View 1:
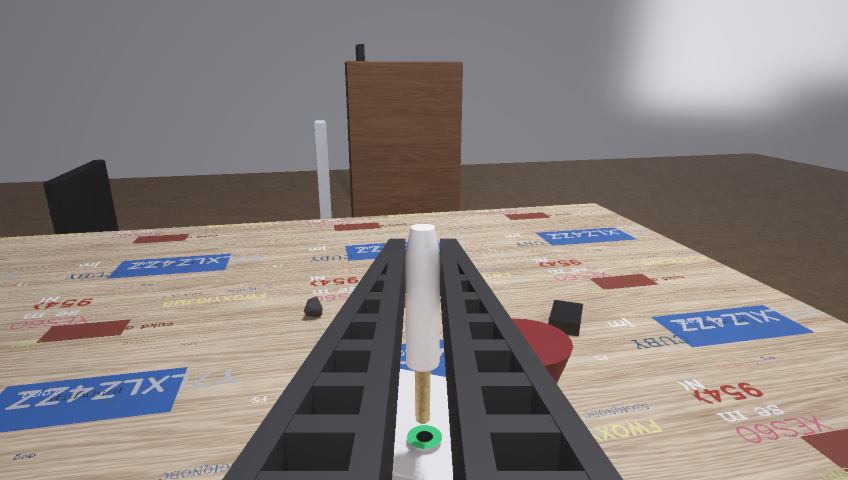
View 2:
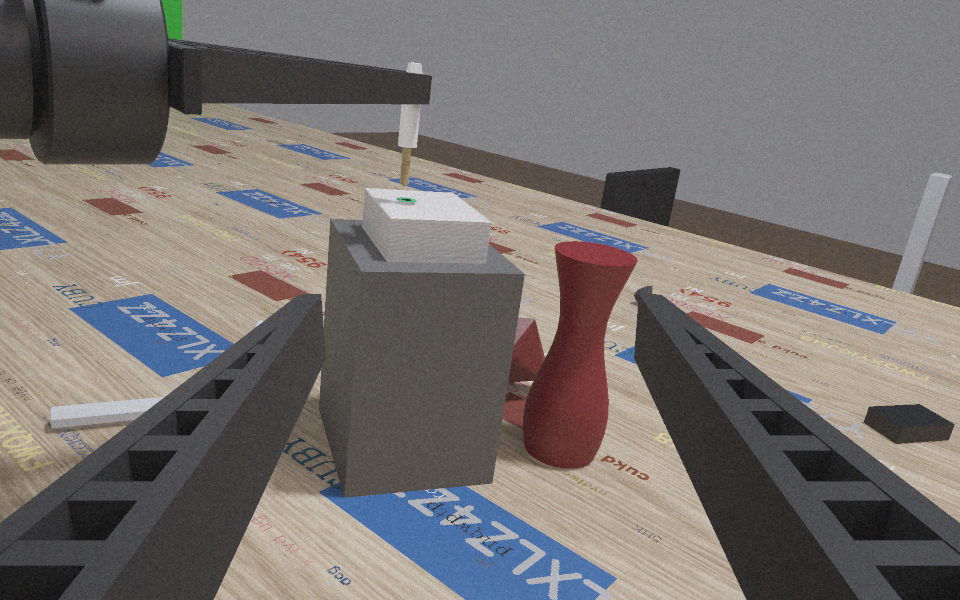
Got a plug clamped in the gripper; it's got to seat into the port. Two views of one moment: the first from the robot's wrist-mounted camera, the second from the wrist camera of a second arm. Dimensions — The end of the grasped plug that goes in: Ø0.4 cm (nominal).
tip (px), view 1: [422, 420]
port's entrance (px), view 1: [424, 436]
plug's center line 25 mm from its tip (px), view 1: [422, 338]
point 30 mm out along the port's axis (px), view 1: [424, 340]
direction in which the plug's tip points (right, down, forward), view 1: [0.00, 0.95, 0.32]
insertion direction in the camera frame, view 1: [0.00, 0.95, 0.32]
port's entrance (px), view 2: [406, 199]
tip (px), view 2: [403, 185]
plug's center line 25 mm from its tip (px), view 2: [408, 130]
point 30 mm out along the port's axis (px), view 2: [412, 135]
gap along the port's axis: 6.8 mm
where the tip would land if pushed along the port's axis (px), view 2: [402, 199]
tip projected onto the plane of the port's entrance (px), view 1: [422, 441]

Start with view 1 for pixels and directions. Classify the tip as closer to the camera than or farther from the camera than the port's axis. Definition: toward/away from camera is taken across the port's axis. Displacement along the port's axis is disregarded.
closer

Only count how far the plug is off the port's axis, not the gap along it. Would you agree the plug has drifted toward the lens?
Yes

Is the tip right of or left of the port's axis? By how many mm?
0.5 mm left

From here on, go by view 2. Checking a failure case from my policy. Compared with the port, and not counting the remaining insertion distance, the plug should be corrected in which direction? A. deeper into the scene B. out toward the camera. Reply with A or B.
A

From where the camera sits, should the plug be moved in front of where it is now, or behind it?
behind
